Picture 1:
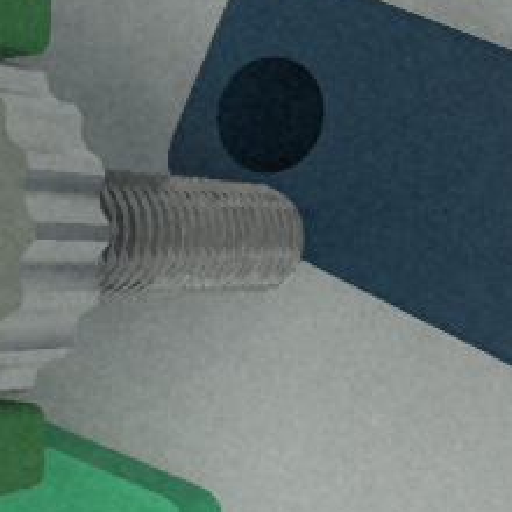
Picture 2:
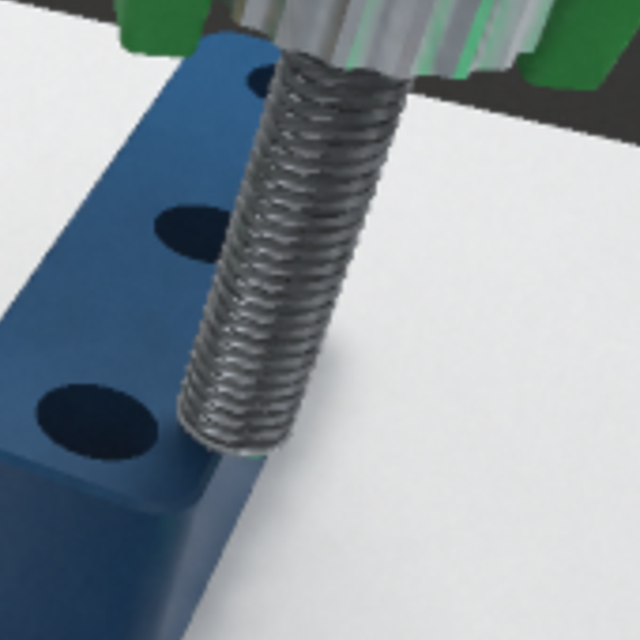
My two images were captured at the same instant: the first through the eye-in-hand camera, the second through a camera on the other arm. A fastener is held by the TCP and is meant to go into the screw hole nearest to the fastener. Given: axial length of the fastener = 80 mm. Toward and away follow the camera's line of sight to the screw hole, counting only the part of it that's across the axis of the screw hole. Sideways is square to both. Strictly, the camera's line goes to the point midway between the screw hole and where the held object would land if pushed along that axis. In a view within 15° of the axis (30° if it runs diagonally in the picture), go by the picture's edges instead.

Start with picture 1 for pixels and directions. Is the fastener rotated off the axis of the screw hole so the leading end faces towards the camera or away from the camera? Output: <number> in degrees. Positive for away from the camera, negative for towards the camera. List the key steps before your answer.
If it were straight, the fastener would be seen about 26° from end-on
It's seen about 28° from end-on
Its tail end leans 28 - 26 = 2° away from the camera, so its leading end points towards the camera
Final answer: -2
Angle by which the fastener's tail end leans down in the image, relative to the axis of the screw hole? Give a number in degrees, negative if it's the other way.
1
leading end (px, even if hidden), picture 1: (257, 238)
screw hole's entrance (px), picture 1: (269, 114)
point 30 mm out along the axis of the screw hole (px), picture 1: (166, 92)
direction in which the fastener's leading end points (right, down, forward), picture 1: [0.61, 0.02, 0.79]
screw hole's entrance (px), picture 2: (96, 421)
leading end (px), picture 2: (231, 422)
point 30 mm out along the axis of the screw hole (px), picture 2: (138, 247)
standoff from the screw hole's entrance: 2.2 mm
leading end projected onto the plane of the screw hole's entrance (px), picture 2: (228, 435)
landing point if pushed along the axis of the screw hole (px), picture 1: (263, 238)
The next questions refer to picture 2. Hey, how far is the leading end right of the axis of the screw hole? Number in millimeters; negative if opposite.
17.5
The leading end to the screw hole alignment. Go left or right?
left
